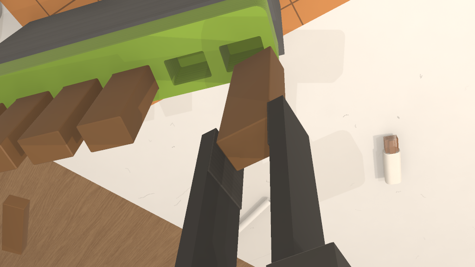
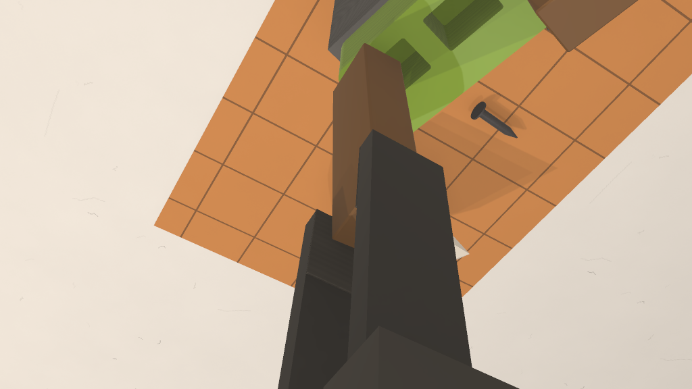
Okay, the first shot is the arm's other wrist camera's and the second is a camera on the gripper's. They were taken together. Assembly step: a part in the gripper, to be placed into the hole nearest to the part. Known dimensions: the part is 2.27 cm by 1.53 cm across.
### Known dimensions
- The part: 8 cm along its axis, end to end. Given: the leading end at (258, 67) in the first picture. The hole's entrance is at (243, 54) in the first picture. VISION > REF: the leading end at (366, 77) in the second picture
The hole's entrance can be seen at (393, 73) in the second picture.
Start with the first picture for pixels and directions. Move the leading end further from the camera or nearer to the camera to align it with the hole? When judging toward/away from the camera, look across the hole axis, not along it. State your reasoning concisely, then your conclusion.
The first picture: leading end at (258, 67), hole at (243, 54)
The second picture: leading end at (366, 77), hole at (393, 73)
Let g be the gap along the axis, d the offset away from the first picture's camera, and s the offset to the right in the first picture
s ≈ 8.9 mm
In the first picture it looks 5.7 mm out along the axis: 0.39 g + 0.92 d - 0.04 s = 5.7
In the second picture it looks 0.6 mm out along the axis: 0.42 g - 0.86 d + 0.29 s = 0.6
Solving: g = 4.7 mm, d = 4.6 mm
Answer: Nearer
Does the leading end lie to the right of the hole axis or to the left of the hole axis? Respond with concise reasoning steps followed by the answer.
Leading end at (258, 67), hole at (243, 54)
Gap along the axis ≈ 4.7 mm
Pushed straight in, it lands at (259, 63)
Its miss has a component of 16.5 px to the right
Scale that way ≈ 1.84 px/mm
Offset = 16.5 / 1.84 = 9.0 mm
Answer: Right
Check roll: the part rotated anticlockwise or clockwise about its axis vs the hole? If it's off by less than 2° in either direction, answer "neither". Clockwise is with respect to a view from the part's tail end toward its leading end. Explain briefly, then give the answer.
Across its leading end, its midline runs from (241, 76) to (276, 57)
Matched to the hole, that would run from (239, 72) to (278, 62)
So it's rolled about 15° anticlockwise
Answer: Anticlockwise
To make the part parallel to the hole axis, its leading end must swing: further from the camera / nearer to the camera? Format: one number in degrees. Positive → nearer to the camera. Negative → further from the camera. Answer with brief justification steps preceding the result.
Leading end at (258, 67)
50 mm back along its center line: (255, 109)
If it were straight, that would be at (257, 115)
The difference has a component of 5.8 px nearer to the camera
At about 1.97 px/mm, that's 5.8 / 1.97 = 2.9 mm
Its tail end leans asin(2.9 / 50) = 3° that way, so its leading end points further from the camera
Answer: 3
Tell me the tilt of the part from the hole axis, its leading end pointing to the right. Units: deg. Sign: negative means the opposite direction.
1
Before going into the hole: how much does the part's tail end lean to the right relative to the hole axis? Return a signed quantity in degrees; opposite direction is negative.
-1
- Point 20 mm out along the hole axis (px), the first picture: (241, 70)
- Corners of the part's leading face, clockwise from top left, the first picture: (234, 66), (270, 46), (283, 69), (248, 87)
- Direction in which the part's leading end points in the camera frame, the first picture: [0.08, -0.50, 0.86]
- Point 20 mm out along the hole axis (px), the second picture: (395, 98)
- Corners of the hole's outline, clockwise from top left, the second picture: (355, 79), (403, 37), (432, 67), (385, 106)
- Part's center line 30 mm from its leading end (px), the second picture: (369, 121)
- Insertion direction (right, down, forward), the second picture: [0.03, -0.59, 0.81]
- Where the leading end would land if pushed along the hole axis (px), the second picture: (366, 71)
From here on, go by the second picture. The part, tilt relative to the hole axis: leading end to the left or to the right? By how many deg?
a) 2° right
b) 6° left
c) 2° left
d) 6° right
c
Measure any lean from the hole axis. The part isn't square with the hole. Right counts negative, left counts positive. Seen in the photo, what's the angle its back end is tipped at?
-2°
